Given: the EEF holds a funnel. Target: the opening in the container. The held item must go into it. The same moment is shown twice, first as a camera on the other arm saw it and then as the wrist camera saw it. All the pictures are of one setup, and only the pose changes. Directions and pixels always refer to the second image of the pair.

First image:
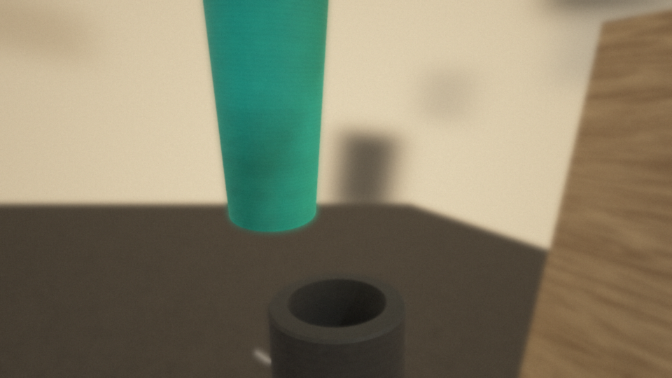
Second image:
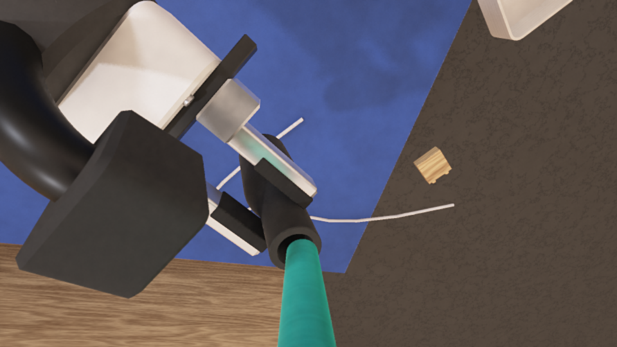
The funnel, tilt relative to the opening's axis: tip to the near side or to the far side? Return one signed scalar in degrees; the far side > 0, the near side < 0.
+10
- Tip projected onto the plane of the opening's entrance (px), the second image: (291, 225)
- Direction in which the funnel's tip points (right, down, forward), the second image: [-0.05, -0.31, 0.95]

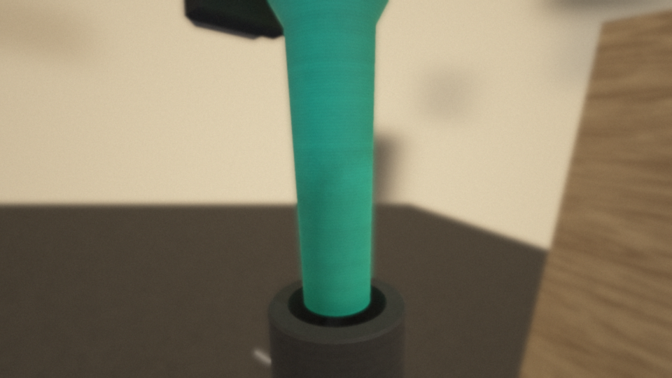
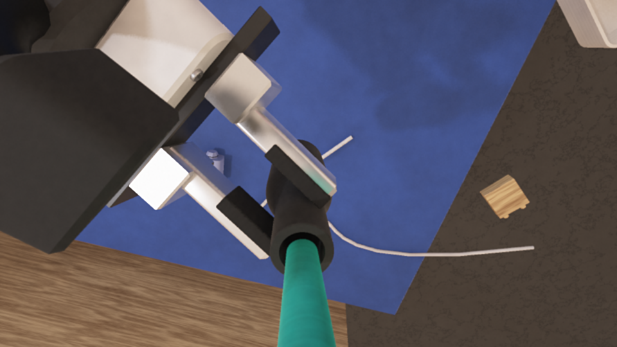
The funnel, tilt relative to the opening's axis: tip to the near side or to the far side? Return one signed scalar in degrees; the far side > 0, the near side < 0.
0
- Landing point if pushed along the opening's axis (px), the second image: (302, 252)
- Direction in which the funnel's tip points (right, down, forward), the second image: [-0.05, -0.31, 0.95]
